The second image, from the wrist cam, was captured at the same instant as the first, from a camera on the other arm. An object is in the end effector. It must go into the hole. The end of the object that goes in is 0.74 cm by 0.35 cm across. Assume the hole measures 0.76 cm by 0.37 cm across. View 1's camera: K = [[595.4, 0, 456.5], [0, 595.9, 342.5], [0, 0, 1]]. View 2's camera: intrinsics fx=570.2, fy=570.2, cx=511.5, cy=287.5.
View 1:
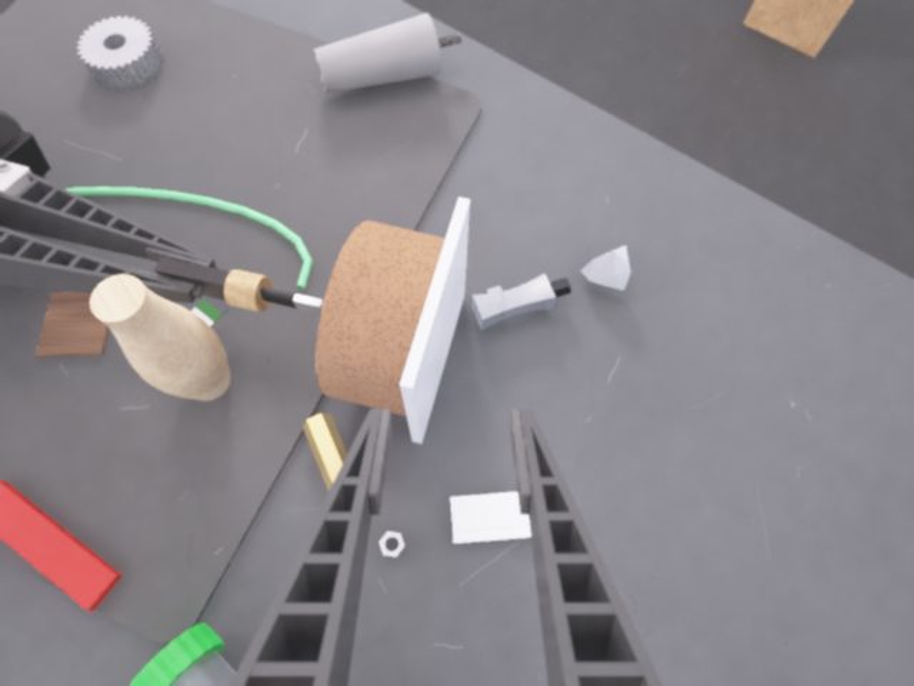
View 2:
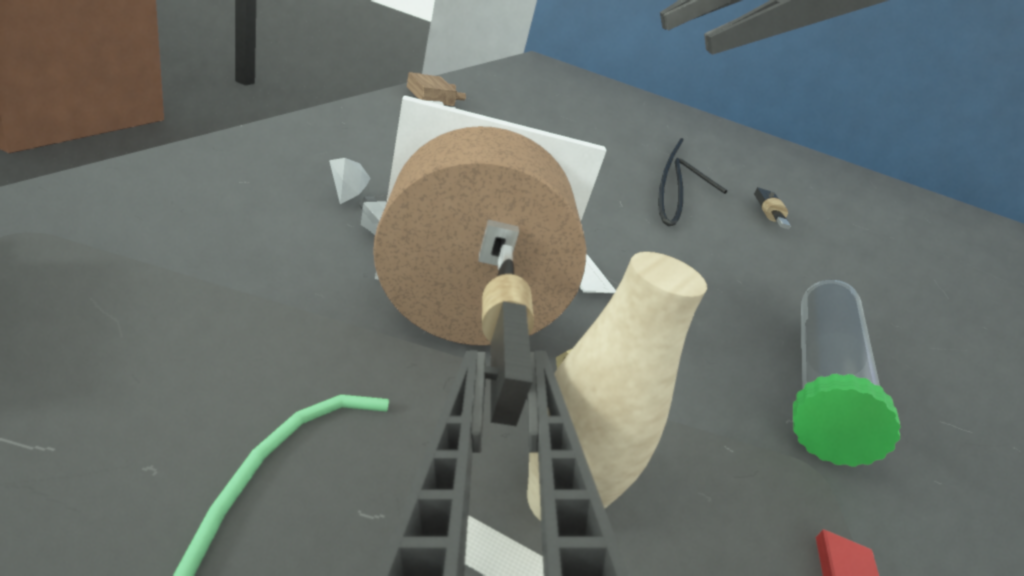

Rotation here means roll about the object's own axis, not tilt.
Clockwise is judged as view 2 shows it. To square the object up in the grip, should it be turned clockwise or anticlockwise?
anticlockwise
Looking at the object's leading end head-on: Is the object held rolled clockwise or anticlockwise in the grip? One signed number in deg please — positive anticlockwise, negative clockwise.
14
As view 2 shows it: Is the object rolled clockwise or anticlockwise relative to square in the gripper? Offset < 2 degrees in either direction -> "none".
clockwise
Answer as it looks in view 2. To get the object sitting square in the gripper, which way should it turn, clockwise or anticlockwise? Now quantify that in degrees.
14 degrees anticlockwise
